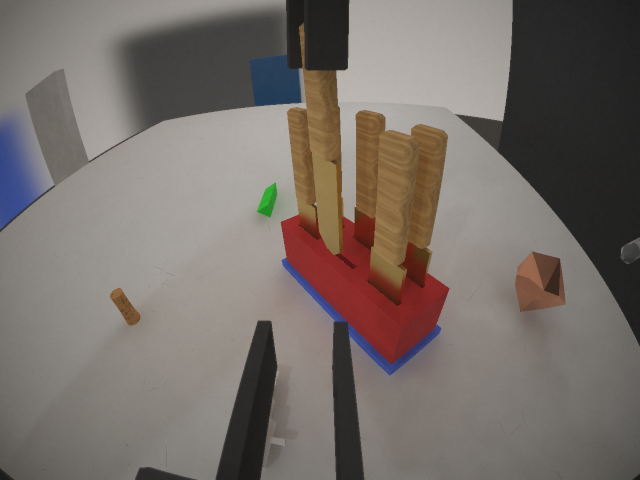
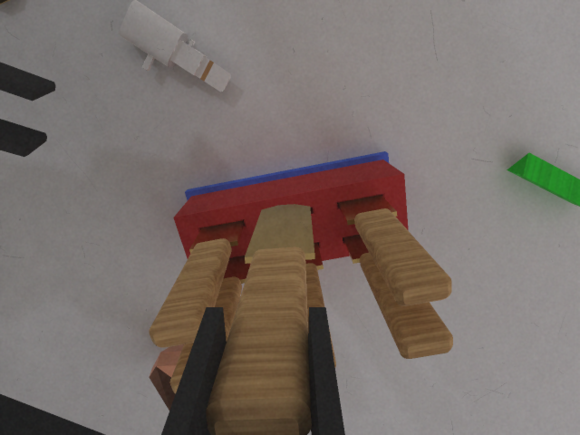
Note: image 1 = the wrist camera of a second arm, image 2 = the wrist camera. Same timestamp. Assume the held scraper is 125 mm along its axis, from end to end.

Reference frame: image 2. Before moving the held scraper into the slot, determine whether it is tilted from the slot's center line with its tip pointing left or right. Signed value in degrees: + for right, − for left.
+2.9
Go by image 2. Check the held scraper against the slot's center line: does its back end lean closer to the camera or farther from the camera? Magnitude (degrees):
2.3° closer
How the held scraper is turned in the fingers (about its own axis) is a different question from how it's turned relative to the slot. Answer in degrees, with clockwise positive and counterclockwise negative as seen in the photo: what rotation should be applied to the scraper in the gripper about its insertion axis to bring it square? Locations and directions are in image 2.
+4.7°
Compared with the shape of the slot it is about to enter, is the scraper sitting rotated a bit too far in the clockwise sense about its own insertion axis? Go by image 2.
Yes
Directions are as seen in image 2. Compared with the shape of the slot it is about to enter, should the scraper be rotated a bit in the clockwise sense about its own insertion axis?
No
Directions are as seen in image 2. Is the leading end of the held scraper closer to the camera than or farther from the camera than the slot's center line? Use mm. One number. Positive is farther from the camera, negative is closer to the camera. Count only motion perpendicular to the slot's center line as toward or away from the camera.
-9.0
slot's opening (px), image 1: (342, 256)
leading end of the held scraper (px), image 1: (331, 250)
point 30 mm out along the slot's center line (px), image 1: (341, 217)
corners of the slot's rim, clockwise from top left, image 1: (328, 248), (332, 246), (357, 265), (352, 268)
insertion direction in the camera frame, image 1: [0.05, 0.79, 0.62]
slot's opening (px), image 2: (290, 215)
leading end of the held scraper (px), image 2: (286, 205)
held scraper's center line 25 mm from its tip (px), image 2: (284, 222)
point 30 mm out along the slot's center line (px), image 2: (292, 237)
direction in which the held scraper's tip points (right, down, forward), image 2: [0.03, -0.32, 0.95]
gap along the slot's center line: 10.1 mm
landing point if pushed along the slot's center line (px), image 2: (286, 199)
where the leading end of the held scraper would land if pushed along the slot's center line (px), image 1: (331, 263)
